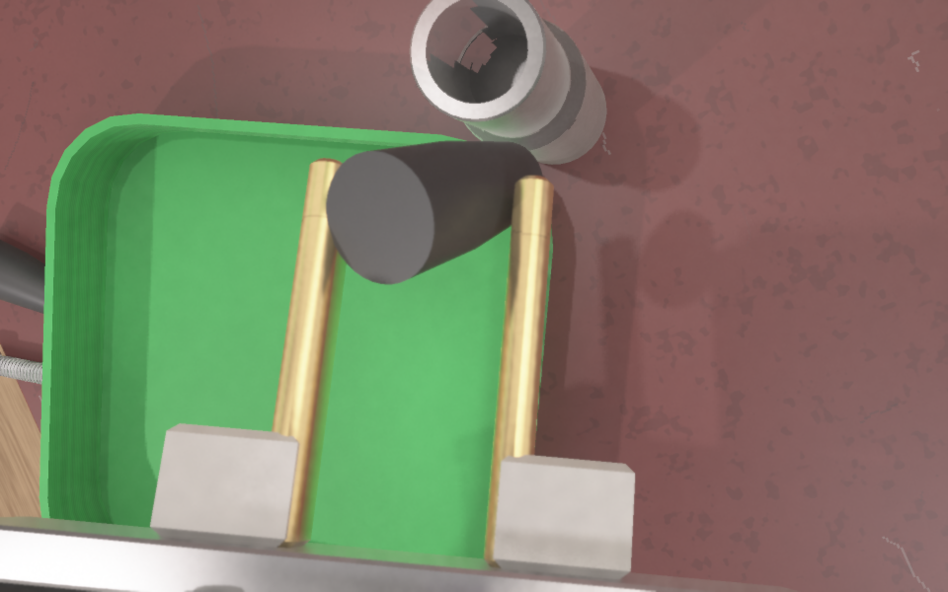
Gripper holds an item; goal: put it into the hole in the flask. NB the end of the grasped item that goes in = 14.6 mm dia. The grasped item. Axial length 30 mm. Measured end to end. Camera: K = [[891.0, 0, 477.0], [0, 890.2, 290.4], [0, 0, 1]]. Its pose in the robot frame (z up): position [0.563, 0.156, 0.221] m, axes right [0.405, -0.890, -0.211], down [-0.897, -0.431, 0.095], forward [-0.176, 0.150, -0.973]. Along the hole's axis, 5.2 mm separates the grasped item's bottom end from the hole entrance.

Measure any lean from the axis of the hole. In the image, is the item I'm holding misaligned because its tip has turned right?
Yes

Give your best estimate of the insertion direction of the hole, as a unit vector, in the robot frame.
[0.00, 0.00, -1.00]

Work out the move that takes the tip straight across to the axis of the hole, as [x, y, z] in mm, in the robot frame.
[15.1, 13.2, 0.0]

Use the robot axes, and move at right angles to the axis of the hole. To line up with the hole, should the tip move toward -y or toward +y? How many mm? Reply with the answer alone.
+y, 13.2 mm

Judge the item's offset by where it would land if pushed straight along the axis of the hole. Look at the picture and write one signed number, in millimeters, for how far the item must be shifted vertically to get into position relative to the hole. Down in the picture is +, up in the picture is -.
-19.2 mm

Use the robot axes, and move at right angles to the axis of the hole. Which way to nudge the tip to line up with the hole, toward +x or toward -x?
+x

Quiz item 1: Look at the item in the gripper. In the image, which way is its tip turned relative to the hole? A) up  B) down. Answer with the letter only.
A

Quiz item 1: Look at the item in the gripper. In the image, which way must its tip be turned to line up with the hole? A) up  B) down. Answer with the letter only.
B

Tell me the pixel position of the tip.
(508, 181)

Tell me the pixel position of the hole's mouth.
(476, 50)

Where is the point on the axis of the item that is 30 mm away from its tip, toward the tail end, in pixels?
(378, 218)

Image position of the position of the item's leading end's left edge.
(474, 179)

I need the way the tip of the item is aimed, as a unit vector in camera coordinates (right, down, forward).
[0.52, -0.24, 0.82]

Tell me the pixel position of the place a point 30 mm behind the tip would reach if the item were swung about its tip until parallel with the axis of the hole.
(459, 174)

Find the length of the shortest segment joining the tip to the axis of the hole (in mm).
20.0 mm
